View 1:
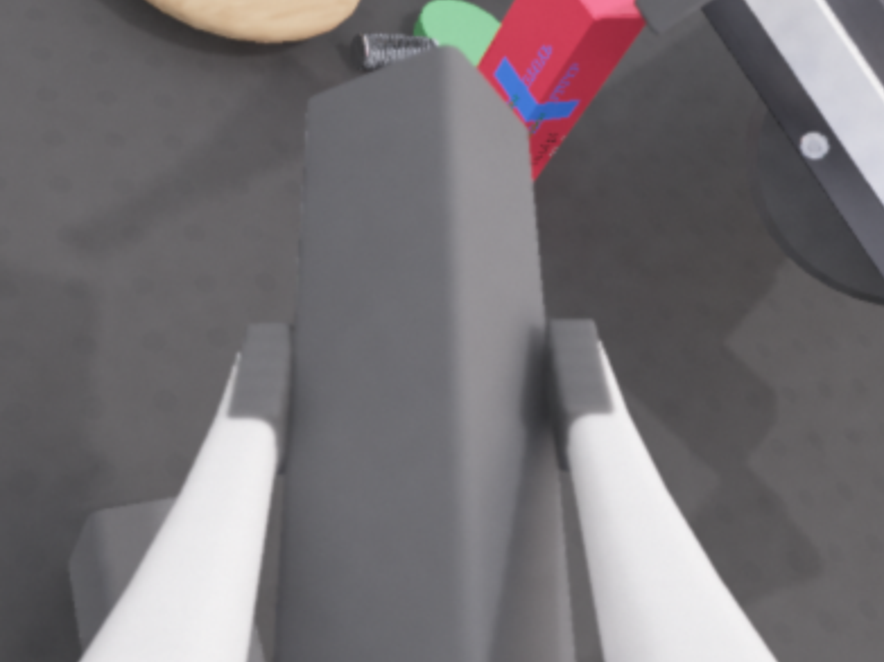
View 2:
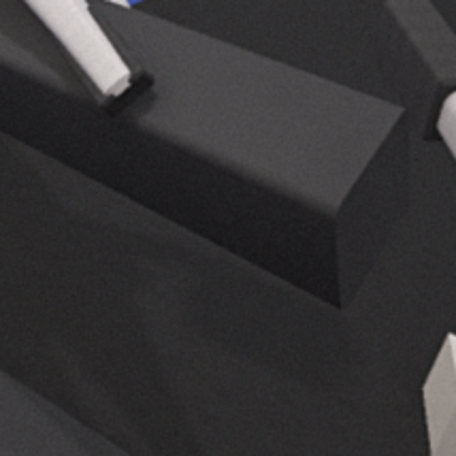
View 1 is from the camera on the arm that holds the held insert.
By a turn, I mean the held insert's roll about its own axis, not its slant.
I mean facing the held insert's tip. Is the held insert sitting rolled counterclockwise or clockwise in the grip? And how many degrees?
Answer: Clockwise, 30 deg
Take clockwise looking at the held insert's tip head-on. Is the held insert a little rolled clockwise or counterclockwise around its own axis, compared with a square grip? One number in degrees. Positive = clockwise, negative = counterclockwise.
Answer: 30
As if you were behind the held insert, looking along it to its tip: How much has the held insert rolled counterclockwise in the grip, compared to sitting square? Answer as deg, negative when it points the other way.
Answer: 30
